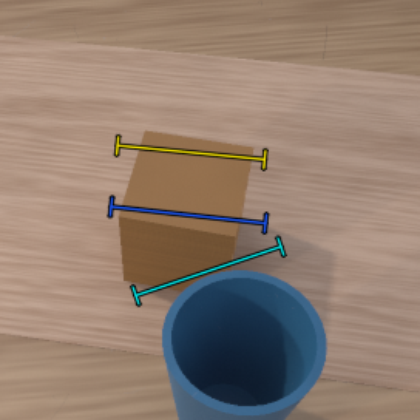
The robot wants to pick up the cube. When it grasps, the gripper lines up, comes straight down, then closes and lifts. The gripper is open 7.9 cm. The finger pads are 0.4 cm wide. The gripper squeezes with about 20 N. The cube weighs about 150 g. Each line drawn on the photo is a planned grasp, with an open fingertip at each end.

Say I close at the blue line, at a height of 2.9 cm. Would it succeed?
Yes
